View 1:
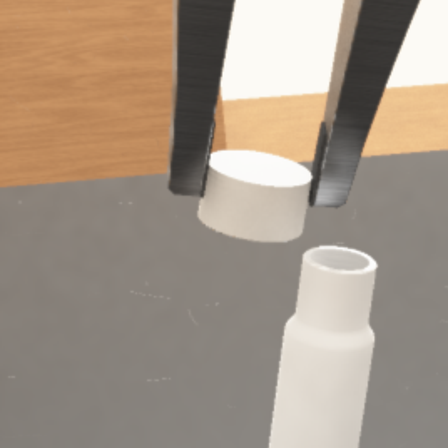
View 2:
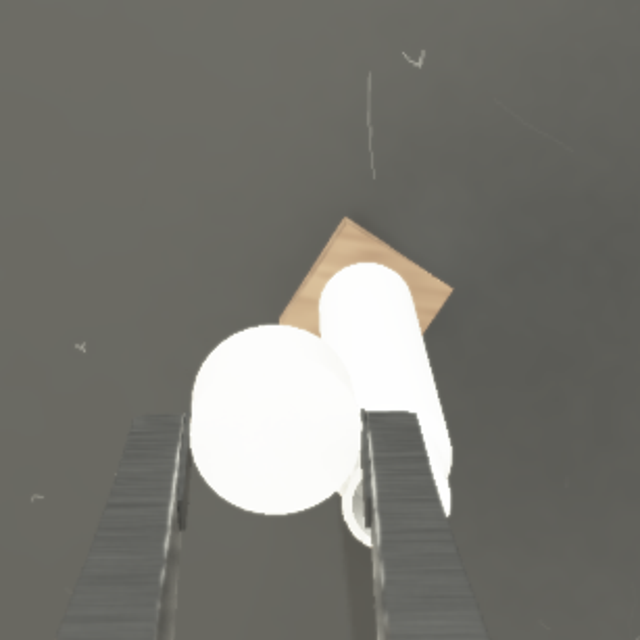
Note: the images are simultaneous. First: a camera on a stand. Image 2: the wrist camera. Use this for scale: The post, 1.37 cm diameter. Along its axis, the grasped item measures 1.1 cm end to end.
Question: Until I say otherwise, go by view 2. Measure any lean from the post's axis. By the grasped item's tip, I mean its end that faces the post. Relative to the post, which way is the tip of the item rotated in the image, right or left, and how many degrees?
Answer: Left, 2 degrees
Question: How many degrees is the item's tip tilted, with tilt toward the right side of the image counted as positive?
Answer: -2°
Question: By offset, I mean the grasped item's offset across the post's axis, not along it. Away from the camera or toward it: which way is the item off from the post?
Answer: toward
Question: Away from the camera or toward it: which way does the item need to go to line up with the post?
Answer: away
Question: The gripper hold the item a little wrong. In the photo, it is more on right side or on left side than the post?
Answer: Left side
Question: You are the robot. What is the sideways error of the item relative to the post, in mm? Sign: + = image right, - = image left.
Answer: -14.4 mm
